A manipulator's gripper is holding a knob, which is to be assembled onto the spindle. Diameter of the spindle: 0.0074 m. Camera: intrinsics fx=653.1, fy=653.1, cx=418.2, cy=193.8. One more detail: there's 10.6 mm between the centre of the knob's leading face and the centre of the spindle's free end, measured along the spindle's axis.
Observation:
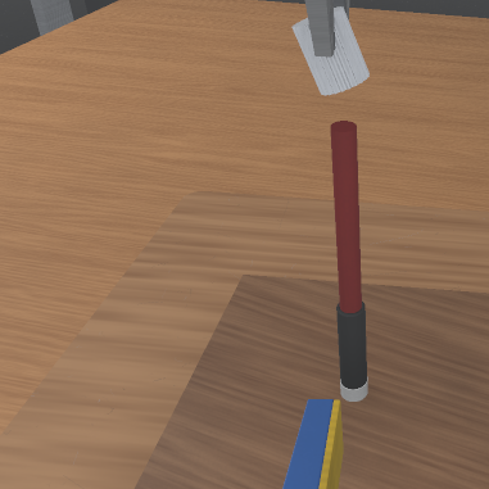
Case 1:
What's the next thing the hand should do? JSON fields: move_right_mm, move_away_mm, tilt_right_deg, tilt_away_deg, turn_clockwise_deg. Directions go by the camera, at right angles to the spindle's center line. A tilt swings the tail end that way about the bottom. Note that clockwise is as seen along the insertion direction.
{"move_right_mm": -1.0, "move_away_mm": -5.0, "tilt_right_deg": 20, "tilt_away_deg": -9, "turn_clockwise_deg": 0}
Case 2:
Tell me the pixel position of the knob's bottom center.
[345, 84]
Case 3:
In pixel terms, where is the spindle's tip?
[343, 126]
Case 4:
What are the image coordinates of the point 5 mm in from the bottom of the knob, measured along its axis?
[338, 67]
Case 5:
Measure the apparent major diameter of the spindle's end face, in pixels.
26
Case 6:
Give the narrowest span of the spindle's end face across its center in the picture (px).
11
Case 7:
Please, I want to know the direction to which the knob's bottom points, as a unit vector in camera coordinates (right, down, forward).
[0.33, 0.85, 0.41]
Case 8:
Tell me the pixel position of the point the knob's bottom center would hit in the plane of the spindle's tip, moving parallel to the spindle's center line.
[346, 118]
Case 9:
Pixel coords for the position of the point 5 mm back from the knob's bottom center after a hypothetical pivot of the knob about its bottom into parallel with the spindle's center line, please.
[344, 67]
